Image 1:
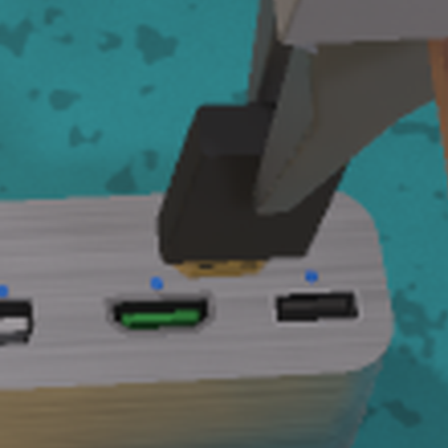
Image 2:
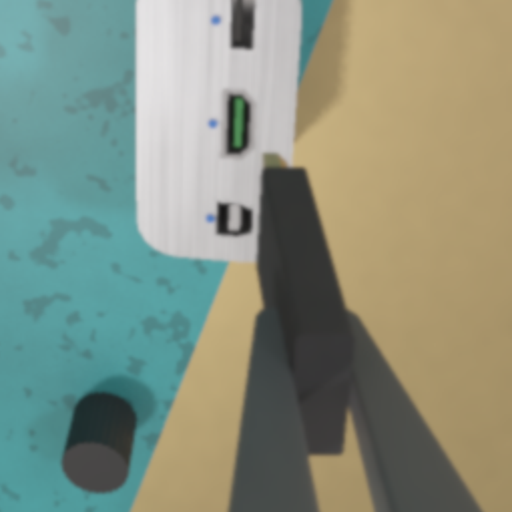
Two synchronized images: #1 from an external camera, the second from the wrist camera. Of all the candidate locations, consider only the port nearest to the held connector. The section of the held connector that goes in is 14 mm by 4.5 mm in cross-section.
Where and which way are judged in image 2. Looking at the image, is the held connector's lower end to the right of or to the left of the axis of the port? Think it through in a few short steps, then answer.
Tip at (273, 186), port at (238, 124)
Gap along the axis ≈ 26.7 mm
Pushed straight in, it lands at (272, 107)
Its miss has a component of 34.0 px right
Scale that way ≈ 4.94 px/mm
Offset = 34.0 / 4.94 = 6.9 mm
Answer: Right

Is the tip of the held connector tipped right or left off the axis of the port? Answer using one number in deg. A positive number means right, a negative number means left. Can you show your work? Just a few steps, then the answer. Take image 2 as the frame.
Tip at (273, 186)
30 mm back along its center line: (300, 307)
If it were straight, that would be at (273, 308)
The difference has a component of 26.9 px right
At about 6.96 px/mm, that's 26.9 / 6.96 = 3.9 mm
Its rear end leans asin(3.9 / 30) = 7° that way, so its tip points left
Answer: -7

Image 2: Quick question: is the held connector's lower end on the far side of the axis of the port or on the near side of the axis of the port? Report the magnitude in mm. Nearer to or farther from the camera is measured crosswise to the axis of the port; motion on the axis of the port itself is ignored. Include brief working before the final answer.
Image 2: tip at (273, 186), port at (238, 124)
Image 1: tip at (220, 263), port at (160, 314)
Let g be the gap along the axis, d the offset away from image 2's camera, and s the offset to the right in image 2
s ≈ 6.9 mm
In image 2 it looks 10.0 mm out along the axis: 0.52 g + 0.85 d - 0.03 s = 10.0
In image 1 it looks 9.2 mm out along the axis: 0.5 g - 0.3 d - 0.81 s = 9.2
Solving: g = 26.9 mm, d = -4.5 mm
Answer: Near side, 4.5 mm
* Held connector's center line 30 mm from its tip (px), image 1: (255, 177)
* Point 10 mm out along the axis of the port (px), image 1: (169, 281)
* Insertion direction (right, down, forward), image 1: [0.00, 0.50, 0.87]
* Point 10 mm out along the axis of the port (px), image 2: (236, 152)
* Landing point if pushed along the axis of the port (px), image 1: (196, 352)
